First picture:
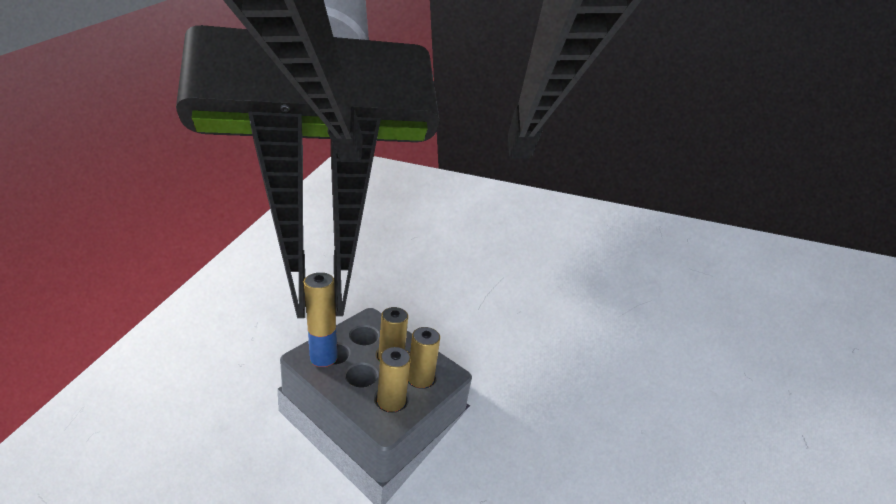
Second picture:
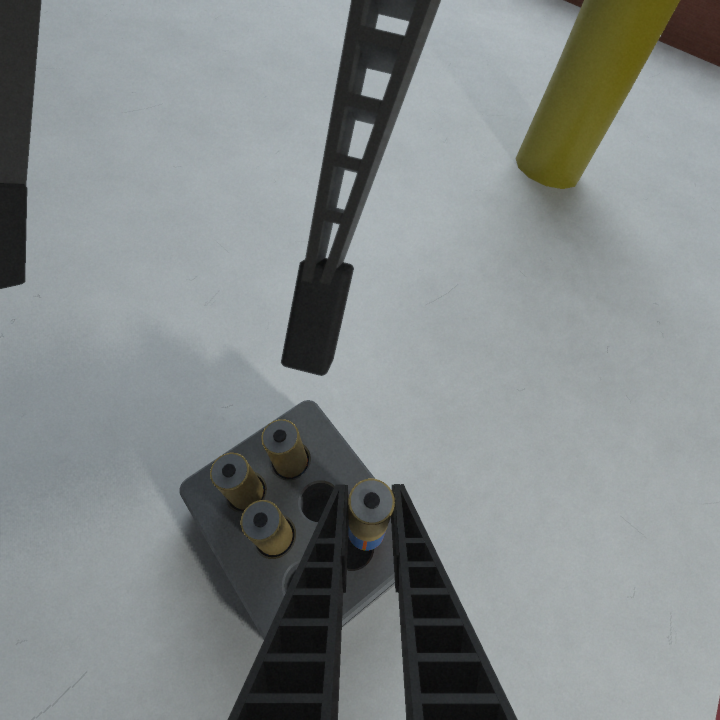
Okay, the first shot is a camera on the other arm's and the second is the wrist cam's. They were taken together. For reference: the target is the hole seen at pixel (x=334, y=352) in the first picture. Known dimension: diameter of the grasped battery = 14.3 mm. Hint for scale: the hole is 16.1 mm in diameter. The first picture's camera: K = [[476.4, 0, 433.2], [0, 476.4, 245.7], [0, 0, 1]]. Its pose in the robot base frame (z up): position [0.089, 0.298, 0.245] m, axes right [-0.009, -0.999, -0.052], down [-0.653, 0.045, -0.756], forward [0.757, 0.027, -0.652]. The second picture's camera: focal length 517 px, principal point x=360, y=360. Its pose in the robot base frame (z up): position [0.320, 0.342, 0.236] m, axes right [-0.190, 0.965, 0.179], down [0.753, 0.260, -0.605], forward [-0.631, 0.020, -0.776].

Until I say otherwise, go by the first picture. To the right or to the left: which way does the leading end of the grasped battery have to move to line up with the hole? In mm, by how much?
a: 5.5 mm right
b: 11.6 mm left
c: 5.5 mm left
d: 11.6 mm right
a
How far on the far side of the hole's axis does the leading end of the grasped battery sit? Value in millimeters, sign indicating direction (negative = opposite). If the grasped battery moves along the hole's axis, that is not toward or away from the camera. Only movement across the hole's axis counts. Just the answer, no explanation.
-5.6
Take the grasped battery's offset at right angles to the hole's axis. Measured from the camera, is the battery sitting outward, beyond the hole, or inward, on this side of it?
Inward
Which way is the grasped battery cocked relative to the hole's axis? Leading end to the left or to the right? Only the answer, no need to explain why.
right
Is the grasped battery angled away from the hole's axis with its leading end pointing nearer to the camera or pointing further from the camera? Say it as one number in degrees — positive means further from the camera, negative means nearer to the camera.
-1
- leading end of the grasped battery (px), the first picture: x=323, y=358
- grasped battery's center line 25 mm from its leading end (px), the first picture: x=321, y=321
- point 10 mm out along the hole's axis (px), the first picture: x=334, y=338
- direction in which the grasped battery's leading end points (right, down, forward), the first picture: [-0.07, 0.87, 0.50]
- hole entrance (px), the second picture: x=351, y=546
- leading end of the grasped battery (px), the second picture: x=366, y=531
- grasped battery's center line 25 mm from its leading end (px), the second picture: x=368, y=518
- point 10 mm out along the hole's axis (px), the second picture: x=350, y=542
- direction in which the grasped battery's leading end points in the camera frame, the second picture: [-0.02, 0.48, 0.88]
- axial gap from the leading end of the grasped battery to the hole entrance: 1.9 mm
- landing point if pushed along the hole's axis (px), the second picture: x=366, y=532
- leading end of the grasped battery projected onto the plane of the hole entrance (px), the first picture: x=323, y=360
